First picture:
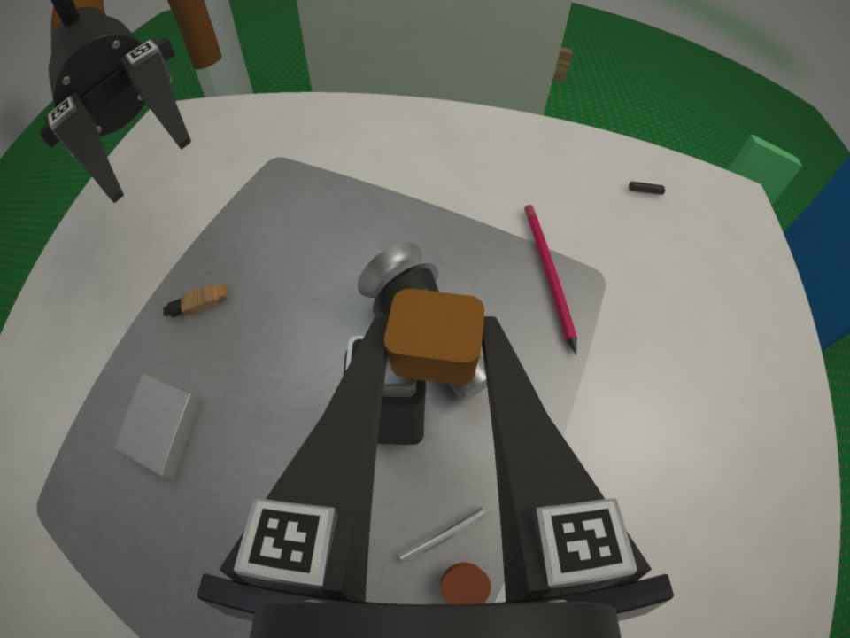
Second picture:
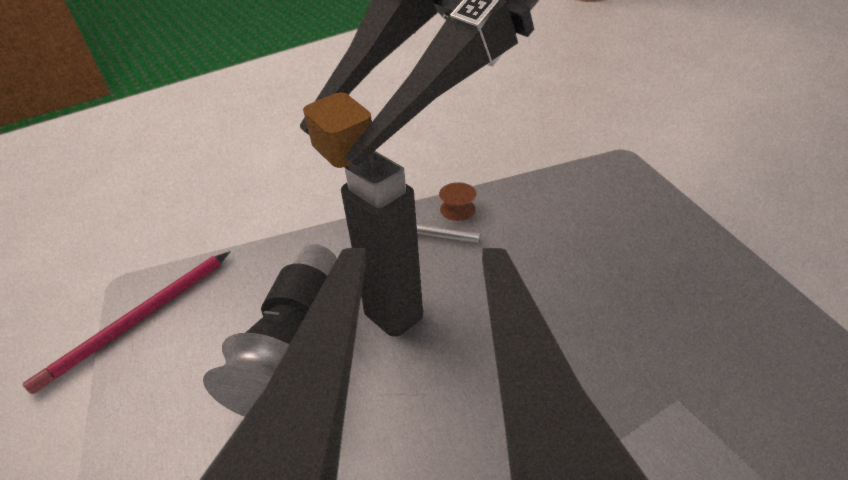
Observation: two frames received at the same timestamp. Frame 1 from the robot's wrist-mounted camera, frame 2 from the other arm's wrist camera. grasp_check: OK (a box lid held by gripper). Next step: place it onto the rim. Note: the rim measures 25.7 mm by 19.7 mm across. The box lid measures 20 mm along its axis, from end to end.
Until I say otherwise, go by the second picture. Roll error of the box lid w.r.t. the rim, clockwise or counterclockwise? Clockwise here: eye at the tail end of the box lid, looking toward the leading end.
clockwise

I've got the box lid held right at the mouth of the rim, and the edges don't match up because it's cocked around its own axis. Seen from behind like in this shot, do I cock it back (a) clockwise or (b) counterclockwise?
b

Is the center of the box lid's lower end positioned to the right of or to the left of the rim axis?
left

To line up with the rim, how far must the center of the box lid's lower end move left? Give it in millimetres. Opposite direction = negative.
-13.1

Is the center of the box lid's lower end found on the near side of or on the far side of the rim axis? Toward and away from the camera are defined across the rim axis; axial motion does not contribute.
far side

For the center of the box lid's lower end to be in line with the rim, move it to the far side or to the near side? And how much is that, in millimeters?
near side, 15.1 mm

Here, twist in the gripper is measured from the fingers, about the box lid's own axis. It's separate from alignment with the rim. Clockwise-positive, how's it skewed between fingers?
+8°

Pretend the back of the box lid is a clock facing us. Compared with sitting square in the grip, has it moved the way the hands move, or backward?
It has moved the way the hands move, 8°.

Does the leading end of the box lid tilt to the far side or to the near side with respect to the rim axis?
far side

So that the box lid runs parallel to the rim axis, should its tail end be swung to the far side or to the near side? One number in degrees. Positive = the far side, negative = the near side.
3

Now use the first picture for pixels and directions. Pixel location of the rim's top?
(381, 360)

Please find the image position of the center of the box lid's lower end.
(435, 350)

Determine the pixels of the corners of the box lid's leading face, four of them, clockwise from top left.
(400, 317), (479, 326), (473, 387), (388, 376)

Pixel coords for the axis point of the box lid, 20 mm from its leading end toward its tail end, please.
(435, 323)

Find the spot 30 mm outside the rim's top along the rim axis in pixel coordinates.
(372, 324)

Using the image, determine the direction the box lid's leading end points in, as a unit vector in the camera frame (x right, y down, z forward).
[0.00, 0.52, 0.86]

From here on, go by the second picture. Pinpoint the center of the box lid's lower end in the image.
(343, 146)

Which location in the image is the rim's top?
(374, 167)

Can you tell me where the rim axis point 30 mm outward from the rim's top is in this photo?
(366, 111)

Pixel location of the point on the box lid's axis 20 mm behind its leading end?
(336, 111)

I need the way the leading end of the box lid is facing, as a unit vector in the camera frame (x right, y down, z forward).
[0.05, 0.69, 0.72]

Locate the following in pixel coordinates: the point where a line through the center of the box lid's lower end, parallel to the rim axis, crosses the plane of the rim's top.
(344, 154)

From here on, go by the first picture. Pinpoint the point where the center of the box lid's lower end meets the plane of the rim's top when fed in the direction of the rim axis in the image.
(435, 355)

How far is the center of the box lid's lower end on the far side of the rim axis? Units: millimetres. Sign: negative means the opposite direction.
0.6
